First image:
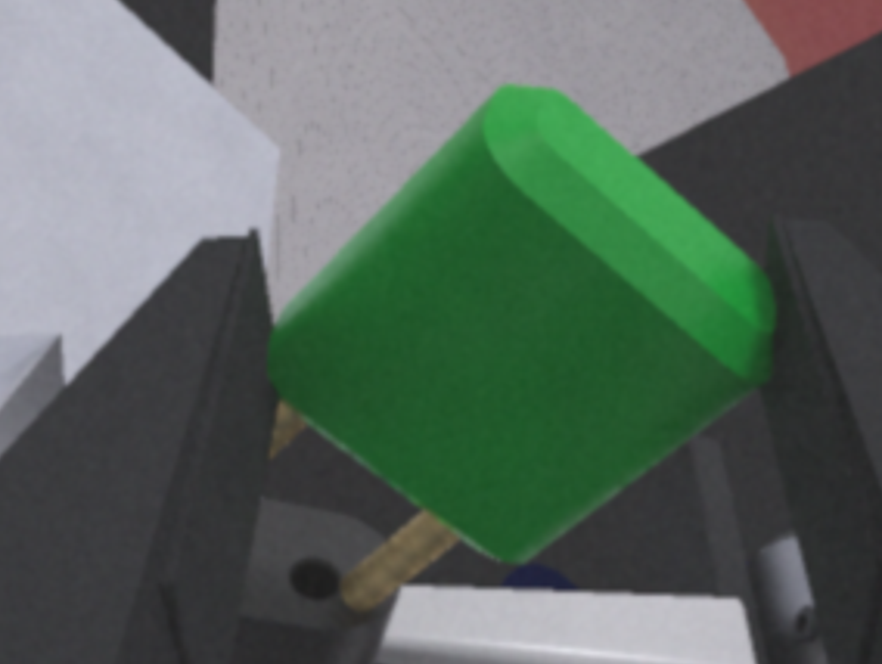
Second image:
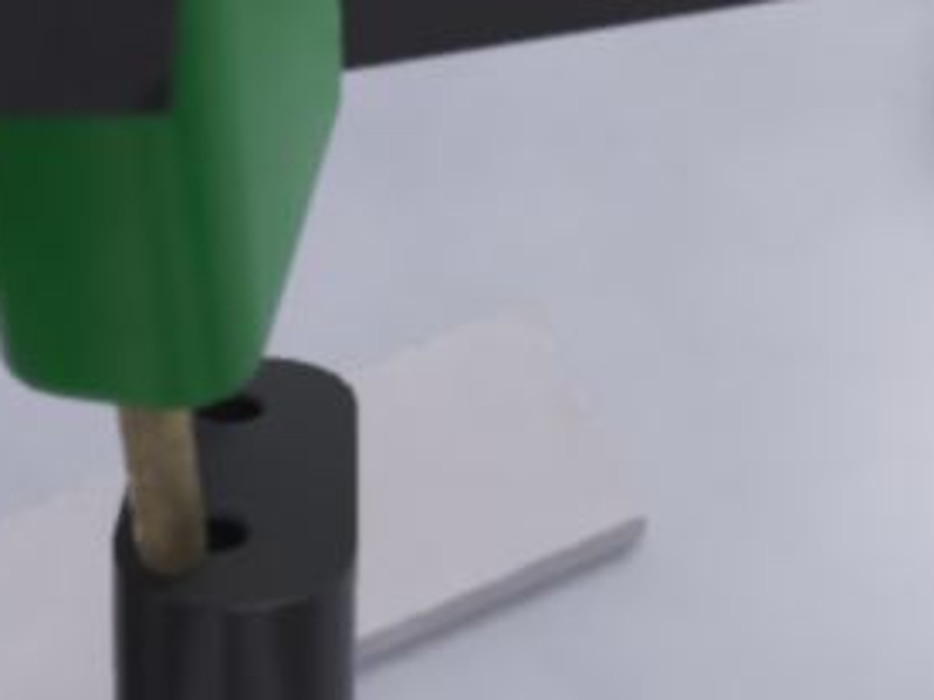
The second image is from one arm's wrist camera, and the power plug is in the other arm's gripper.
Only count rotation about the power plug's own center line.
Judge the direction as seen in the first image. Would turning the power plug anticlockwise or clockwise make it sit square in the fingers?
Anticlockwise
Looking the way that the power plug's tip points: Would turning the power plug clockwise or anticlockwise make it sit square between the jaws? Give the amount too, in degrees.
Anticlockwise, 13°
